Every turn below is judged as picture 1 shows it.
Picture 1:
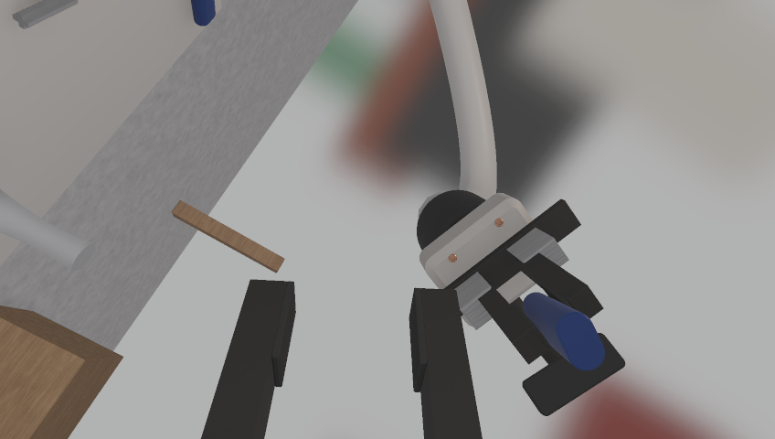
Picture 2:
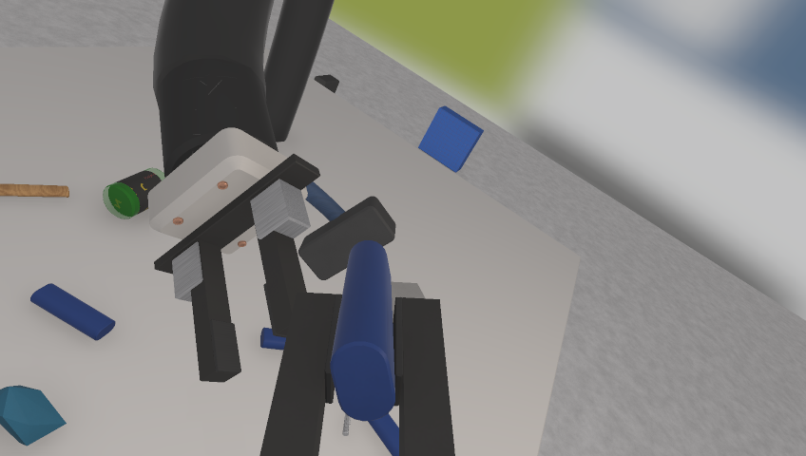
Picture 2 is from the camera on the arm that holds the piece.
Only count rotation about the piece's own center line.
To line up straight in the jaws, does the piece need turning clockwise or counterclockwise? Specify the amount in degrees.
Counterclockwise, 13°

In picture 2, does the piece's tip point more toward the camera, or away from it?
Away
